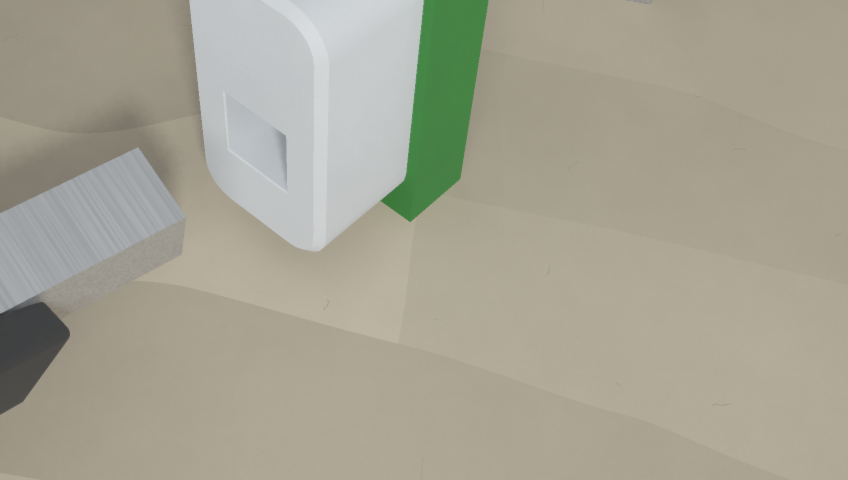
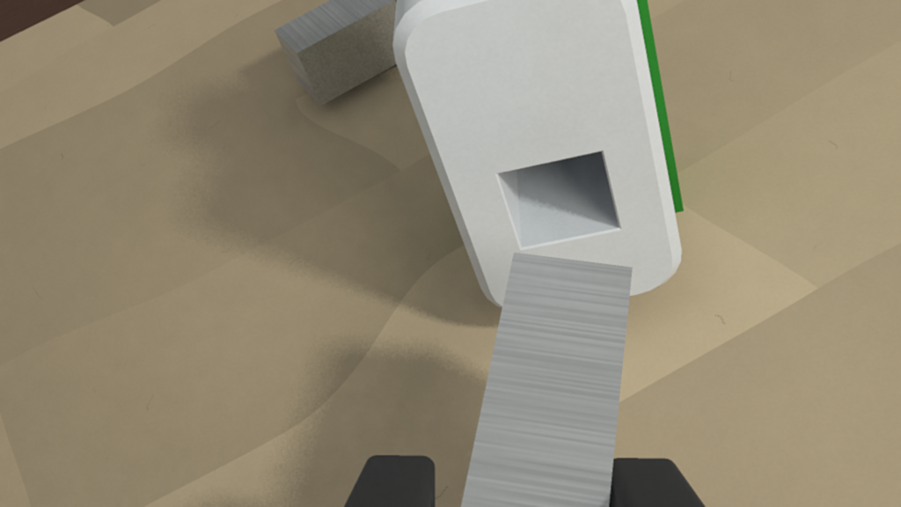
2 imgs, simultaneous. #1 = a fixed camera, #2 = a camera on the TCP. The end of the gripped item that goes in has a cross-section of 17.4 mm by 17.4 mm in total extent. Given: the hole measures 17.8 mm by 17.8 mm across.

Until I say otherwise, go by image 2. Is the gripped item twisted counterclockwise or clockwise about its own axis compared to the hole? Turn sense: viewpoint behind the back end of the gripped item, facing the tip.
Clockwise
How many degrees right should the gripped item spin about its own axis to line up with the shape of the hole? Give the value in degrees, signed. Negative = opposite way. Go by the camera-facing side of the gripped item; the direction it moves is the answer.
-15
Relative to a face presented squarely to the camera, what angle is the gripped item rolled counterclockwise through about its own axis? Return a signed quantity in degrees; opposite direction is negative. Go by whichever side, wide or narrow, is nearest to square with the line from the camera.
+2
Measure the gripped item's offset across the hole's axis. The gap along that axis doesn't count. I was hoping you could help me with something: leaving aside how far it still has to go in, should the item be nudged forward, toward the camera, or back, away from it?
back
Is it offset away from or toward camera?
Toward
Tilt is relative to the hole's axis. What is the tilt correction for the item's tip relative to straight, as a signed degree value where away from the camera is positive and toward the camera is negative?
+2°
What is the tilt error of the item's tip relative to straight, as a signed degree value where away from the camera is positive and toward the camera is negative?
-2°
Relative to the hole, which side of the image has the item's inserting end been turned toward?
Right
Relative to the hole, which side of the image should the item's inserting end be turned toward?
Left
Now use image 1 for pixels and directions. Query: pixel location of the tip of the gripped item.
(160, 202)
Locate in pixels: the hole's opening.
(255, 143)
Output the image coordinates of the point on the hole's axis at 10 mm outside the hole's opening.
(221, 168)
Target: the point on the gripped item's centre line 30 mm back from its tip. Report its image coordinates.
(20, 273)
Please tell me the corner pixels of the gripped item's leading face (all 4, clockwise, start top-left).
(138, 147), (186, 217), (181, 254), (136, 188)
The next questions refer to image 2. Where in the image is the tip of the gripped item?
(568, 298)
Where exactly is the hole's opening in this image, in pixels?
(559, 202)
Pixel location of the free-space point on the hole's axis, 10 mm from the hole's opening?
(564, 241)
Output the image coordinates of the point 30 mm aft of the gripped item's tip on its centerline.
(543, 466)
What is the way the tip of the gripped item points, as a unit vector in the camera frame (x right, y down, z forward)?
[0.19, -0.72, 0.67]
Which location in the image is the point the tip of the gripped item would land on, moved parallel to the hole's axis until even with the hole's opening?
(557, 188)
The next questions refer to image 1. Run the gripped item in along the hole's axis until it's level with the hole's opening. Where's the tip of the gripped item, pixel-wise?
(255, 133)
